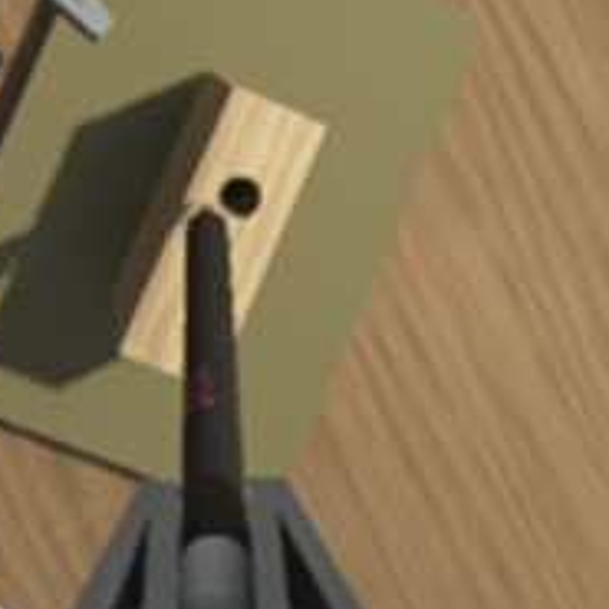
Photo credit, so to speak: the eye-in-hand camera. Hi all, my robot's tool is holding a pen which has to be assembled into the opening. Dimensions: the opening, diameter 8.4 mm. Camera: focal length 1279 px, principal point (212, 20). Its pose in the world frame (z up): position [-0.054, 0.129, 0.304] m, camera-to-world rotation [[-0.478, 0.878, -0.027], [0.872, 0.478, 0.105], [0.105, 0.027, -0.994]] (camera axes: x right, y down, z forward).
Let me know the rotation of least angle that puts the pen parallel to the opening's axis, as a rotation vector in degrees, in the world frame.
[2, -14, 0]

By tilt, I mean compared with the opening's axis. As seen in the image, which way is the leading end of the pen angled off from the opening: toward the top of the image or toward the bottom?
top

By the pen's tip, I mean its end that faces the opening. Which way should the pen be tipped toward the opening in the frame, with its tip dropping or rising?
dropping

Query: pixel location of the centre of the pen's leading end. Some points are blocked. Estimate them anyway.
(206, 200)

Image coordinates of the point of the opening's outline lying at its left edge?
(218, 197)

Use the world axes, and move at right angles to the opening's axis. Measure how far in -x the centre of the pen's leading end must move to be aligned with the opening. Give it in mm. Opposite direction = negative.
+3.2

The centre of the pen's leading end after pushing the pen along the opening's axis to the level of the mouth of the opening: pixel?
(204, 197)

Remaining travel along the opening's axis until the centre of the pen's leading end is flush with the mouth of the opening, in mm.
Hard to tell from nearly end-on: about 0 to 13 mm. A look from the side would settle it.

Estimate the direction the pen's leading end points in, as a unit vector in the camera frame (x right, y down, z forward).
[-0.01, -0.25, 0.97]

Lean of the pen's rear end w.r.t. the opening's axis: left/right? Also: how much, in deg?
Left, 5°

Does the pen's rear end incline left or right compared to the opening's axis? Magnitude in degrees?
Left, 5°

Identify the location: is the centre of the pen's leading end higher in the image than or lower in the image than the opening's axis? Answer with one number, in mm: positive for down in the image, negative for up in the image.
-0.1

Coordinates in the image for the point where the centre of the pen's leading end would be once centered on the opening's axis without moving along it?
(242, 200)

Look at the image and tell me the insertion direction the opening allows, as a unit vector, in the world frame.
[0.00, 0.00, -1.00]

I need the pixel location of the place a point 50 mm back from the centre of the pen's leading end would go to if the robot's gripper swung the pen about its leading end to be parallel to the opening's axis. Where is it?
(239, 256)

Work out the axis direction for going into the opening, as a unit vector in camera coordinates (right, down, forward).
[-0.10, -0.03, 0.99]

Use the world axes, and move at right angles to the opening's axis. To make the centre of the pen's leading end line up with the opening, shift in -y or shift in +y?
+y
